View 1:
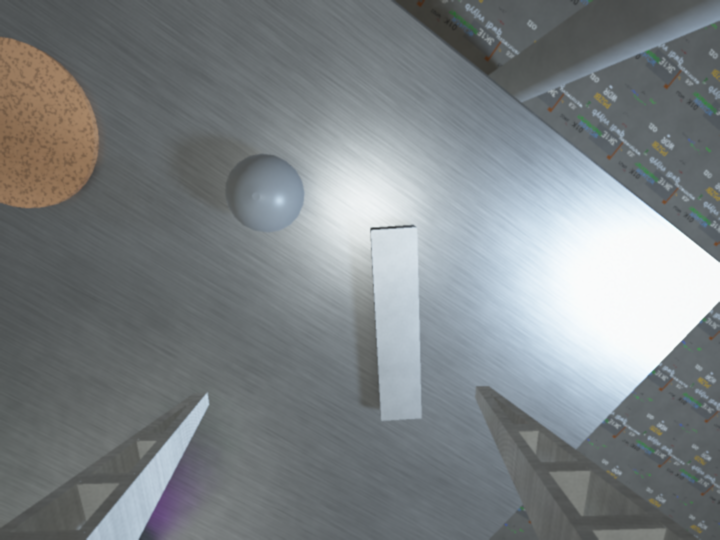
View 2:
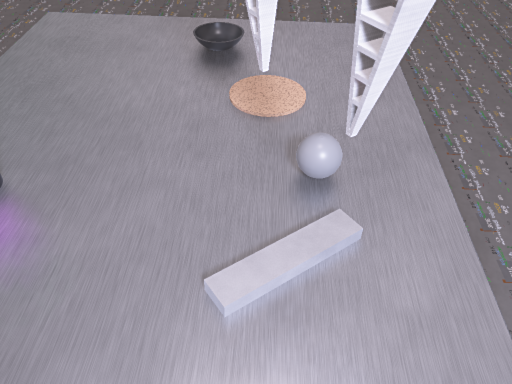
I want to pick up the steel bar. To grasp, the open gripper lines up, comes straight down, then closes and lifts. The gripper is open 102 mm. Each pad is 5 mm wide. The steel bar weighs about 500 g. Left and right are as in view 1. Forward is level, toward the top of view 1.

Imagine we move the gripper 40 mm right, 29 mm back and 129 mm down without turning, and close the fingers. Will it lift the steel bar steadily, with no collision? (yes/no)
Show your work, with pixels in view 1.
Open fingertips: [333, 330] and [472, 327]
Their height above the table: 7 mm
Way in: clear.
The fingers overlap it by 7 mm from their tips.
Width at the pads: 30 mm
Once gripped, the pads press on it head-on.
Weight: about 500 g
Center of mass: [396, 326], 2 mm horizontally from the middle of where it's gripped
The pads can hold that.
Answer: yes
